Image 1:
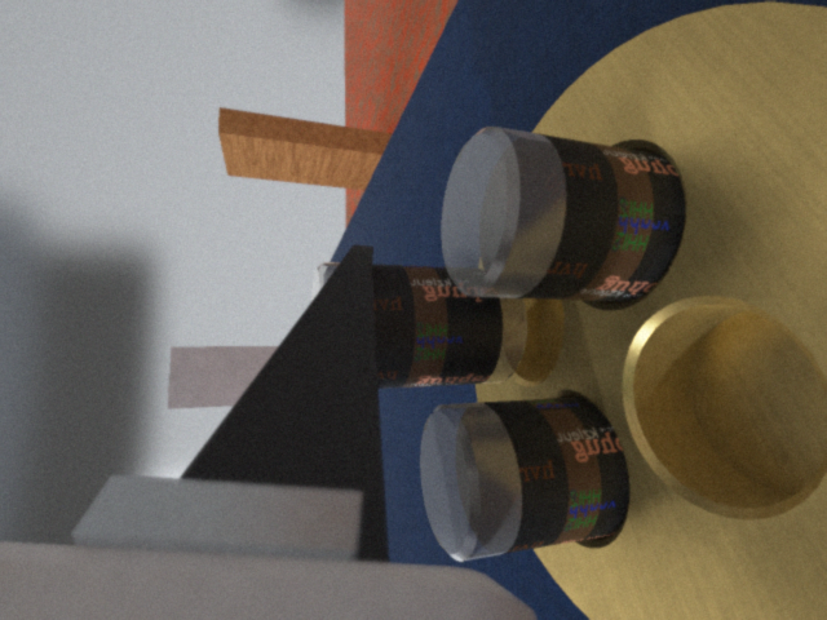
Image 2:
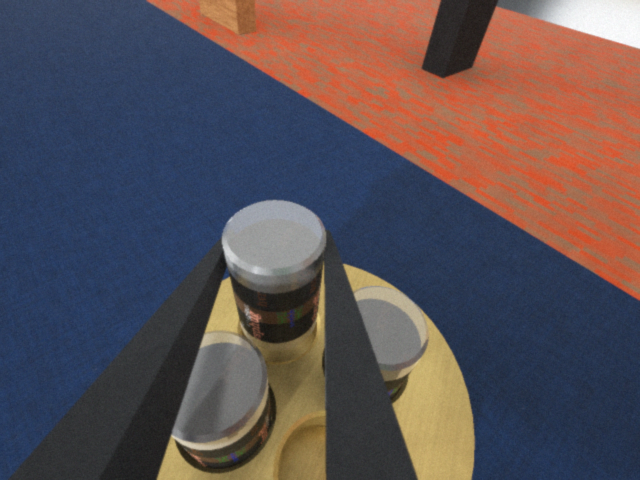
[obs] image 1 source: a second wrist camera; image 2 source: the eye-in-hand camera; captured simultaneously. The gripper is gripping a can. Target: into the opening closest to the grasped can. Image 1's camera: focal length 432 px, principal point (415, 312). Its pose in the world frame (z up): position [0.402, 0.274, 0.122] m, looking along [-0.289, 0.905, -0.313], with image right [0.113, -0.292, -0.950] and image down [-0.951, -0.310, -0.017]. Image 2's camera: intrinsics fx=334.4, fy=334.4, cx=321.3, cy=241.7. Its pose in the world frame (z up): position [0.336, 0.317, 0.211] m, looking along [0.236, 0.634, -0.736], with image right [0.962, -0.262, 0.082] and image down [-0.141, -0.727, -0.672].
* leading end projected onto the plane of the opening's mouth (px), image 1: (525, 325)
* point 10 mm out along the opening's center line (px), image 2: (279, 315)
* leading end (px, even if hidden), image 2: (279, 315)

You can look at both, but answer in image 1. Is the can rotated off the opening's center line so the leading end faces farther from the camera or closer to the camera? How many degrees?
0°
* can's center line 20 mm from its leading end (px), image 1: (451, 325)
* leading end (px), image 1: (499, 325)
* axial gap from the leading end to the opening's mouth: 12.1 mm
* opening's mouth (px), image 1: (524, 324)
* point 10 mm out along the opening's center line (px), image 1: (502, 323)
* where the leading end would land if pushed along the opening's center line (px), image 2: (279, 325)
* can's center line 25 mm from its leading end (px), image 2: (277, 291)
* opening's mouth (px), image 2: (279, 324)

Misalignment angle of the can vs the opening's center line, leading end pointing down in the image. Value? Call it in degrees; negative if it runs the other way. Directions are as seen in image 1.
-1
